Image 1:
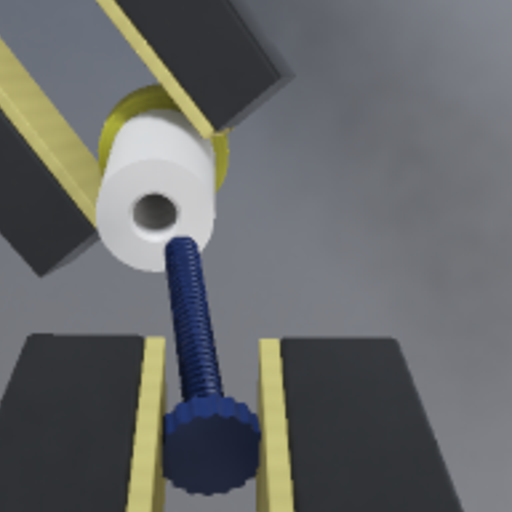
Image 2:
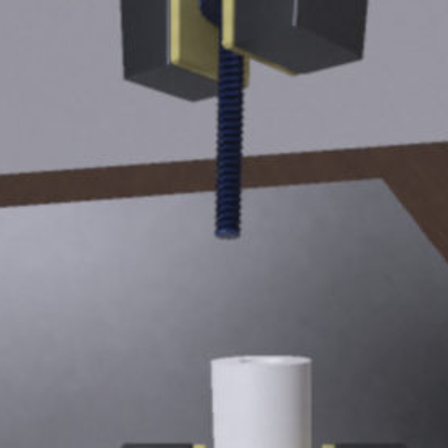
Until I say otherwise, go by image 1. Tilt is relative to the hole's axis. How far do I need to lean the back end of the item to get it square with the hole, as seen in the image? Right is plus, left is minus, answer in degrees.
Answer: -7°
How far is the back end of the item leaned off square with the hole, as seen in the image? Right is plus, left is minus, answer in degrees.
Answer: 7°
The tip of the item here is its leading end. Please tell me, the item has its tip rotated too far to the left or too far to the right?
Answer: Too far to the left.
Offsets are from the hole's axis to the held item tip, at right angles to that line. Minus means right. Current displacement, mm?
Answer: -3 mm
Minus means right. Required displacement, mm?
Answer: 3 mm
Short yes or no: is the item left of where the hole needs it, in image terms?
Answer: No
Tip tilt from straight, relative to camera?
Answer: 10° toward the camera.
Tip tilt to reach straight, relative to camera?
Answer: 10° away from the camera.
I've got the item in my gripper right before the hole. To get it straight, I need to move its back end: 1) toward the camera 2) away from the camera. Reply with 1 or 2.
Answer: 1
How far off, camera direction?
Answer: 2 mm too close to the camera.
